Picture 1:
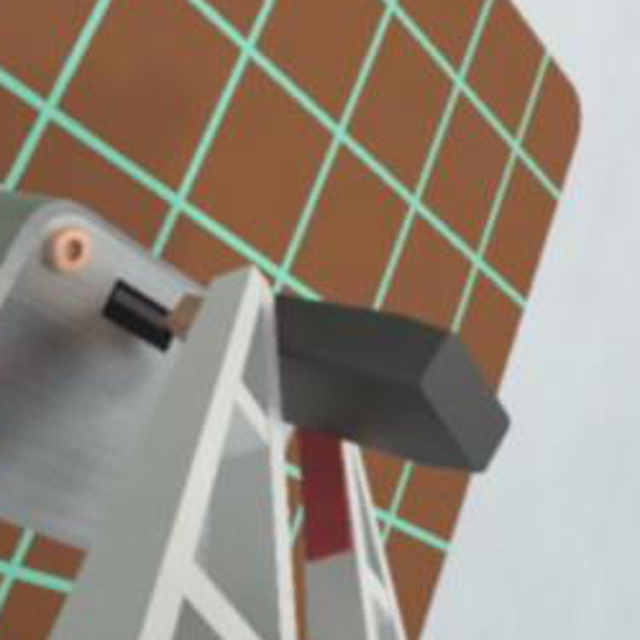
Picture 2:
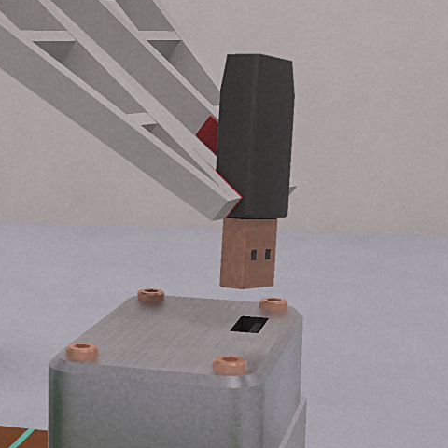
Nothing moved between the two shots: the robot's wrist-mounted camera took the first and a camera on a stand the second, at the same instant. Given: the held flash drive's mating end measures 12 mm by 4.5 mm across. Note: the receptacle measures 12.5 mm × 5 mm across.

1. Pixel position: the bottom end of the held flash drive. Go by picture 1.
[201, 340]
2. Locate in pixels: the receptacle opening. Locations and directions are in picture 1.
[142, 316]
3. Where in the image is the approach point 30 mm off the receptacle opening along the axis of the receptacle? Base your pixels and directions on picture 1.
[332, 370]
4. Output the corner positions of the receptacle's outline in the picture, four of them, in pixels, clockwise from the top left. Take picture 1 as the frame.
[117, 276], [182, 318], [166, 354], [99, 315]
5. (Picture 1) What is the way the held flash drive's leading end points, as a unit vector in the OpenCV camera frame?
[-0.65, 0.01, 0.76]
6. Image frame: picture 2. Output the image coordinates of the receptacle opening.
[249, 324]
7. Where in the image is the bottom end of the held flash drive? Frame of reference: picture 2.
[246, 286]
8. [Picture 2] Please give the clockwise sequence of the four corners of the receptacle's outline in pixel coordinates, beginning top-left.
[241, 315], [269, 318], [258, 333], [229, 331]
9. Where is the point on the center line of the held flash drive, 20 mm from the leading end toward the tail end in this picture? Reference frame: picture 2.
[253, 170]
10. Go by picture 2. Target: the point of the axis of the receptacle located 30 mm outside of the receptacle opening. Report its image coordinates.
[254, 154]
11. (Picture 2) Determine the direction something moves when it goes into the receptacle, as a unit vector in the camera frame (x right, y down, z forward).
[0.00, 0.99, 0.15]
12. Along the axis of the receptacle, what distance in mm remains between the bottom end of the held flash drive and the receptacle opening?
7.4 mm
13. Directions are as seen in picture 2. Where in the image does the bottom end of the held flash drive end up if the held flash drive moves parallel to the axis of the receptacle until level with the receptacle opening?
[245, 328]
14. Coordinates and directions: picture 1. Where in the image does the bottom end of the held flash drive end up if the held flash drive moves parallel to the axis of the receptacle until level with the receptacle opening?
[160, 328]
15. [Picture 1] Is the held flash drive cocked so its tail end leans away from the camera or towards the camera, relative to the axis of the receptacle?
Towards
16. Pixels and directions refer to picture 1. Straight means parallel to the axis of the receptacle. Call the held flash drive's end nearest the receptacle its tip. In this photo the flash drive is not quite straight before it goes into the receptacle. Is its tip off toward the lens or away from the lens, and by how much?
Away from the lens, 6°
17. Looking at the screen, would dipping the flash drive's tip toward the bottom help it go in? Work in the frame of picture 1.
No
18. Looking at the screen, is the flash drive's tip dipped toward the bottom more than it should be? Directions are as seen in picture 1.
Yes
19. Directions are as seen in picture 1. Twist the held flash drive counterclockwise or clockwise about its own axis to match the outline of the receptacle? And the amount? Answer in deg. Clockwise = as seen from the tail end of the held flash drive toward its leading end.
18 degrees counterclockwise
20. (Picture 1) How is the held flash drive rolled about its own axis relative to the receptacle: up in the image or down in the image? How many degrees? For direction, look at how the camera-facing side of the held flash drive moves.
18 degrees up
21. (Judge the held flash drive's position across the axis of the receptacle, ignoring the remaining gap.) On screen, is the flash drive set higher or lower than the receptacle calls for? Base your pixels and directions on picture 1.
lower
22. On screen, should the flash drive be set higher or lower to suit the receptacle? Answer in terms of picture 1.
higher
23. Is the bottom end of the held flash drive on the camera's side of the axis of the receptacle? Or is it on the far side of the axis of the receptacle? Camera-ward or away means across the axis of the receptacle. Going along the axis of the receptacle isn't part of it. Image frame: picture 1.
Far side
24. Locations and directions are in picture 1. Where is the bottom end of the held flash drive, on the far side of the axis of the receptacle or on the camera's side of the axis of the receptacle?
Far side
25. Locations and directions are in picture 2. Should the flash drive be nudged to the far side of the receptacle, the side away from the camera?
Yes
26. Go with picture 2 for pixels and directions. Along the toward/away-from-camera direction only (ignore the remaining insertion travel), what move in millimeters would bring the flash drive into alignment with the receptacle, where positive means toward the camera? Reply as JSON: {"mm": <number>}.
{"mm": -3.4}
